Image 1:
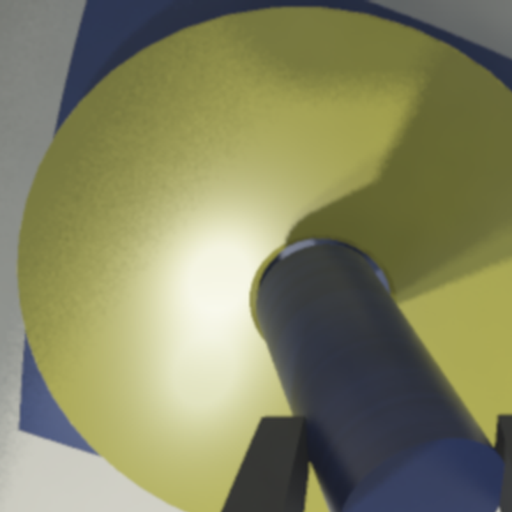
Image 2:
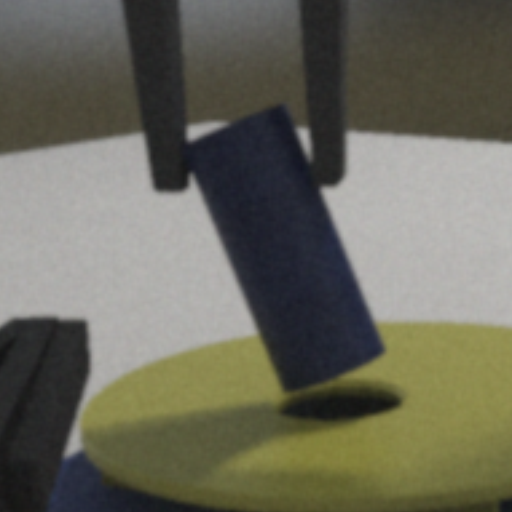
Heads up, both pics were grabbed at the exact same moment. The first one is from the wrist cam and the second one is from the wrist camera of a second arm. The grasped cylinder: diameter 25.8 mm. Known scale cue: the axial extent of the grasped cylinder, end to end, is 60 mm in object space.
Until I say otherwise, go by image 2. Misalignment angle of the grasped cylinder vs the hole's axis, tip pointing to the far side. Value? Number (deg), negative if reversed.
-8
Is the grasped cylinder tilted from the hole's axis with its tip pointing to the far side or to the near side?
Near side
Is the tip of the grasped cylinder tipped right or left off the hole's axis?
Right
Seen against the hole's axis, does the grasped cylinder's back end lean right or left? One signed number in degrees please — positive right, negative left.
-19
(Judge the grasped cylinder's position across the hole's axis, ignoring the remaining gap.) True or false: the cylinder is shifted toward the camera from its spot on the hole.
True
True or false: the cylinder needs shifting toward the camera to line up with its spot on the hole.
False
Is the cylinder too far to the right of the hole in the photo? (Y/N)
N
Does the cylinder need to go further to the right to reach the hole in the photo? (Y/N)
Y
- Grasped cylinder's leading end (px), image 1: (317, 301)
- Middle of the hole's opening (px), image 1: (322, 304)
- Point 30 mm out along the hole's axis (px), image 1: (306, 376)
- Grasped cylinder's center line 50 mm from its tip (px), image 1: (400, 461)
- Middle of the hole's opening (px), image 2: (339, 398)
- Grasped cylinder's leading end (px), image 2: (334, 371)
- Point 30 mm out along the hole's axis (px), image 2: (331, 273)
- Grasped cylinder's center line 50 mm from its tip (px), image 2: (250, 167)
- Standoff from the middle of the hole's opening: 8 mm
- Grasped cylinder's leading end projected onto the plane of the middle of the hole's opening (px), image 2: (336, 405)
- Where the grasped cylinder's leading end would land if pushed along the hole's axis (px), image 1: (321, 284)
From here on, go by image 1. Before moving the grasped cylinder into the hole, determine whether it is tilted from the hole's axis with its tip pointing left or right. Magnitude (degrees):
Left, 21 degrees
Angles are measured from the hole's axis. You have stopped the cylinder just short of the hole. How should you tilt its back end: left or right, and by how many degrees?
Left, 21°
